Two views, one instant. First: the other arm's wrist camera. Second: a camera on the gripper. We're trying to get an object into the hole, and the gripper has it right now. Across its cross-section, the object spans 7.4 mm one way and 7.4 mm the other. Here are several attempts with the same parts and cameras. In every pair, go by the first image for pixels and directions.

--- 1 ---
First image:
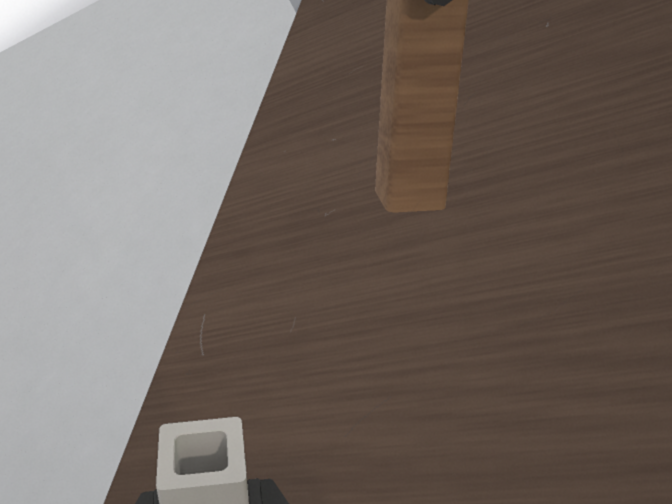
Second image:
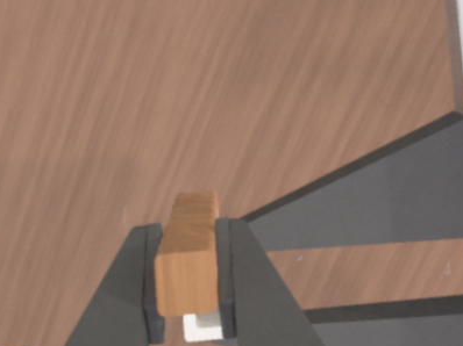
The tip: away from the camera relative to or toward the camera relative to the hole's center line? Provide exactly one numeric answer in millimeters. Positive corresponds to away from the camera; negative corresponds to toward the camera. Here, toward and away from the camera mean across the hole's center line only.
4
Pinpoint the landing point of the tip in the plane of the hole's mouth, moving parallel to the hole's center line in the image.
[397, 425]
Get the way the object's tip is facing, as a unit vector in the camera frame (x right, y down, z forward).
[0.02, 0.89, 0.45]

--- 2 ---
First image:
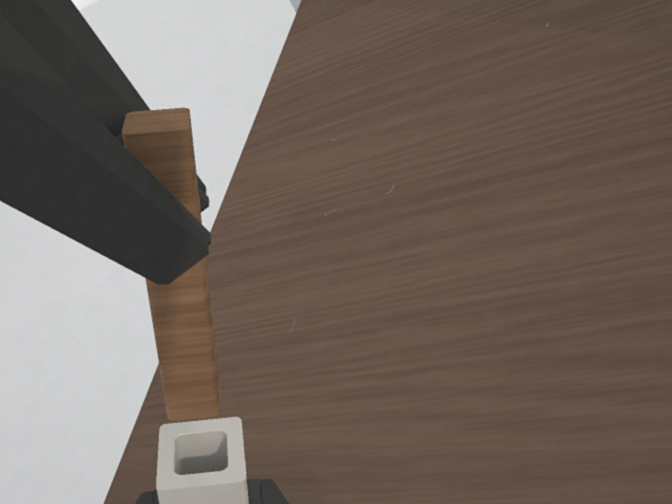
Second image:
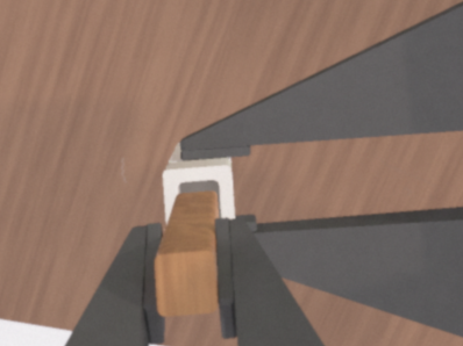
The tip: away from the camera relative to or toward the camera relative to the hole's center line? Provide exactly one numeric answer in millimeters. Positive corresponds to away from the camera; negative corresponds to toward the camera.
0
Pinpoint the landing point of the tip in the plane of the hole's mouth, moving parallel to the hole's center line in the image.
[200, 451]
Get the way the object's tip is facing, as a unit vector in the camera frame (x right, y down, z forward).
[0.06, 0.88, 0.48]
